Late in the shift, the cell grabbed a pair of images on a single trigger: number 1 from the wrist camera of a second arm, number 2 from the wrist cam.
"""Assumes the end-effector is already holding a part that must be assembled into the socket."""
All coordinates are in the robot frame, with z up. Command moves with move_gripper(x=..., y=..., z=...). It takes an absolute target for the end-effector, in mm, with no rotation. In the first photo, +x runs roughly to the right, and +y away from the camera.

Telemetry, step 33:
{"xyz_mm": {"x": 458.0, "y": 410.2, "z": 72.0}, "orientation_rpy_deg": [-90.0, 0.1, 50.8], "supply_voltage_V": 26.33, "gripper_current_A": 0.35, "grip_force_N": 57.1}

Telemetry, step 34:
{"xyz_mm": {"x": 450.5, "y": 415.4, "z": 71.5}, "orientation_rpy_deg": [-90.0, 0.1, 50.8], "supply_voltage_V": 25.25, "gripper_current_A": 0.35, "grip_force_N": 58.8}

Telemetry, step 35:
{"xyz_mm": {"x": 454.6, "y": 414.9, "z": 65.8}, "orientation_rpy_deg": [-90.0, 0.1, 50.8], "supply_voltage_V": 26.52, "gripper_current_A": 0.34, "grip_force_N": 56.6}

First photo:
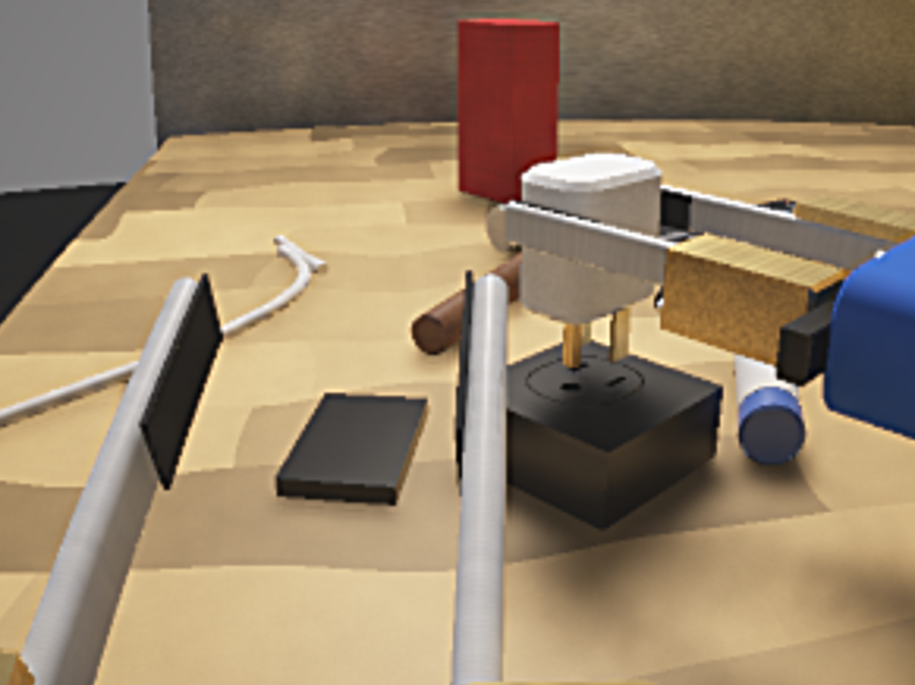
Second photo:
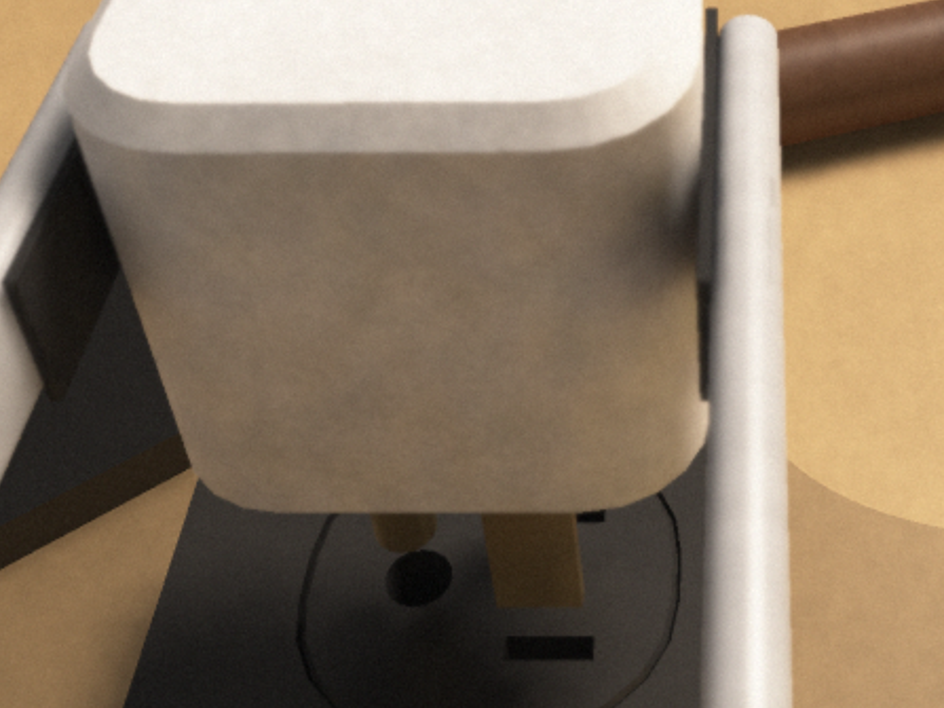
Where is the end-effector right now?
{"x": 454.6, "y": 414.9, "z": 65.8}
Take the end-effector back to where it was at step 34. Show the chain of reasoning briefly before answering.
Now at {"x": 454.6, "y": 414.9, "z": 65.8}
Move by {"x": -4.1, "y": 0.5, "z": 5.7}
x: 454.6 - 4.1 = 450.5
y: 414.9 + 0.5 = 415.4
z: 65.8 + 5.7 = 71.5
Answer: move_gripper(x=450.5, y=415.4, z=71.5)
